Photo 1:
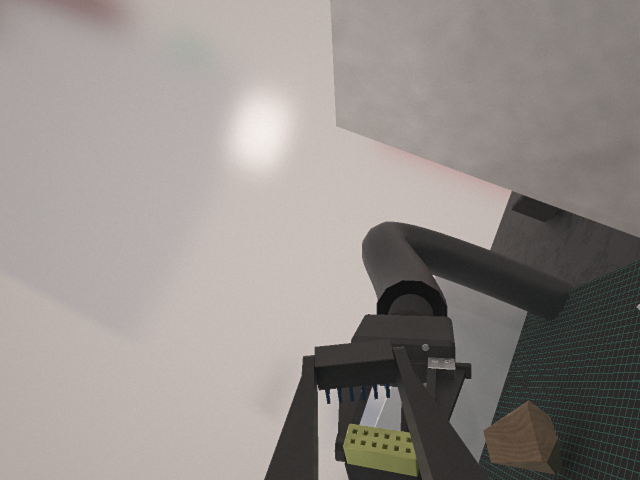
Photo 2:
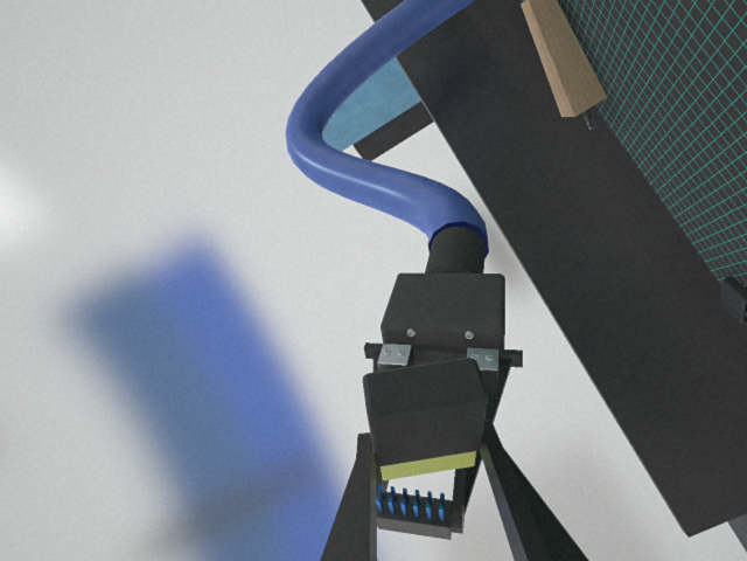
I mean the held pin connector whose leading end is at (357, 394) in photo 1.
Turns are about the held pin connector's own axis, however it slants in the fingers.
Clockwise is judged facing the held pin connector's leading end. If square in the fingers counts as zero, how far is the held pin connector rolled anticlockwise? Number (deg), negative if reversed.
0
